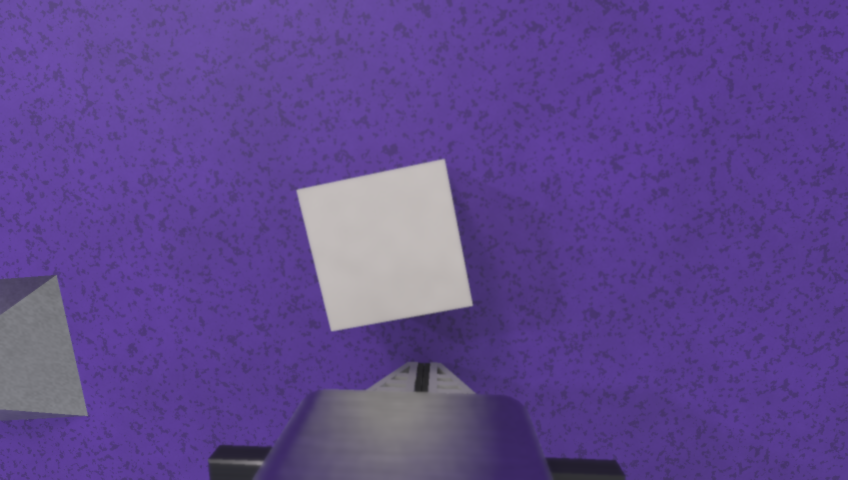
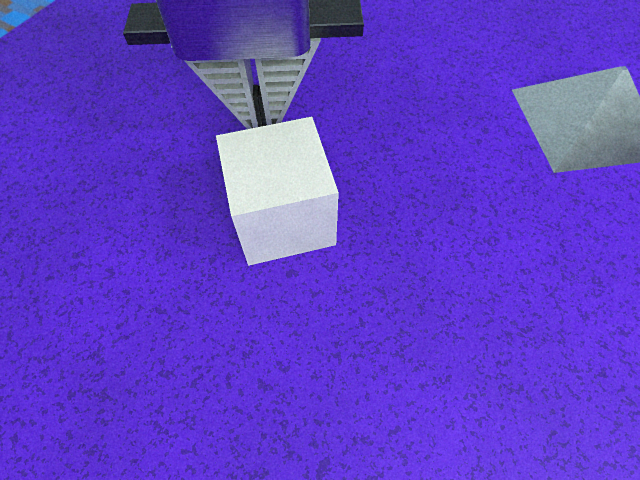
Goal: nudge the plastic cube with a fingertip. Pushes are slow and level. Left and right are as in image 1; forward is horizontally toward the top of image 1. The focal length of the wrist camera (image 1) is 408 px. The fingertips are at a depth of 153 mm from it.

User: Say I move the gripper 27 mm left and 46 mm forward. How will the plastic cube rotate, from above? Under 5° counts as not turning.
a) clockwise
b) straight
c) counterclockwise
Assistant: a
